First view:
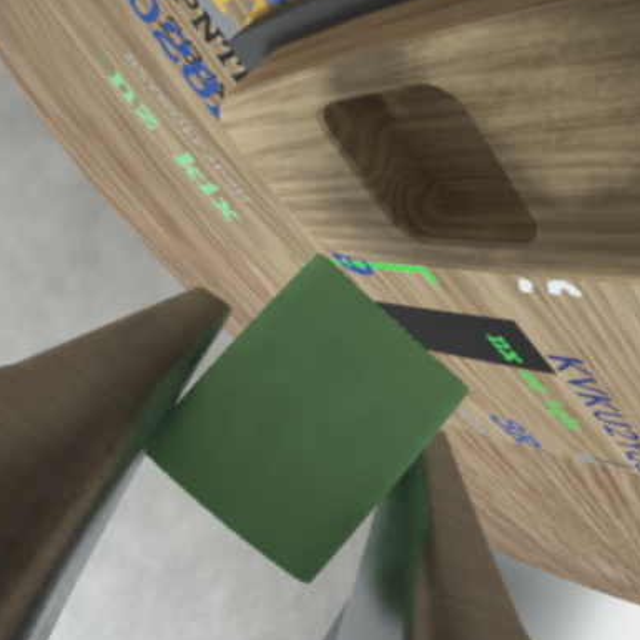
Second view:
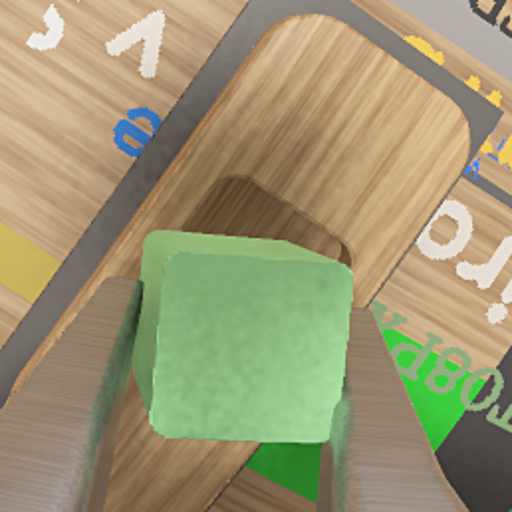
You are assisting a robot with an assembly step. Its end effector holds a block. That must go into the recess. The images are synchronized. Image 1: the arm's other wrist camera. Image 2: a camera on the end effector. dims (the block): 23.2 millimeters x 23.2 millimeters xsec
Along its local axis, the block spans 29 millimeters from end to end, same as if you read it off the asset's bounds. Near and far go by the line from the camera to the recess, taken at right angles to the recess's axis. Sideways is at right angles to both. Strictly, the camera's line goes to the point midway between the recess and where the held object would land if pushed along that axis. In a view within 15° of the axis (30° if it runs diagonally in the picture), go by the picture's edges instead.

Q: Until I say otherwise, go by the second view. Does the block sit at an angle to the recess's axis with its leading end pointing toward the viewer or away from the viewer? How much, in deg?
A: away, 6.7°
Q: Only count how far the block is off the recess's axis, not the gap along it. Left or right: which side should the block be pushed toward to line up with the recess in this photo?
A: right
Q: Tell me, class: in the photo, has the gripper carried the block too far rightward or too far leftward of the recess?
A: It has carried it too far leftward.
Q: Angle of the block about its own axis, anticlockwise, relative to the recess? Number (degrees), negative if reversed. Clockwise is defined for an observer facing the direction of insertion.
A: 28.5
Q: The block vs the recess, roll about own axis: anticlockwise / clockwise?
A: anticlockwise
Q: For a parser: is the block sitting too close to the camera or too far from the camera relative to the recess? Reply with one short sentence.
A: It is too close to the camera.
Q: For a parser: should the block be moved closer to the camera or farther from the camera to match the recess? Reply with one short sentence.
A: It should be moved farther from the camera.
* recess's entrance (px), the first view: (422,176)
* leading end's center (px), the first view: (377,327)
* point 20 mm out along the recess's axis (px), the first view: (341,286)
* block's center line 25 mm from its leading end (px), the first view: (247,475)
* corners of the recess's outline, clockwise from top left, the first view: (309,109), (445,82), (546,248), (408,240)
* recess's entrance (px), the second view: (249,278)
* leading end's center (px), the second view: (214,311)
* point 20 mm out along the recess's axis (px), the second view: (258,313)
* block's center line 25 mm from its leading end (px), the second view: (247,344)
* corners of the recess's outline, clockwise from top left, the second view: (229,166), (363,256), (269,381), (135,297)
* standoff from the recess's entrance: 21.5 mm
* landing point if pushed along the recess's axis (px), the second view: (211,273)
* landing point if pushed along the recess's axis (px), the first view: (459,206)
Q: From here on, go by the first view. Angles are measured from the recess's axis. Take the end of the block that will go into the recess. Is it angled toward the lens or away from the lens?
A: Toward the lens
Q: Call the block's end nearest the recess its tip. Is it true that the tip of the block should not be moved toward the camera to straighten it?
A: Yes
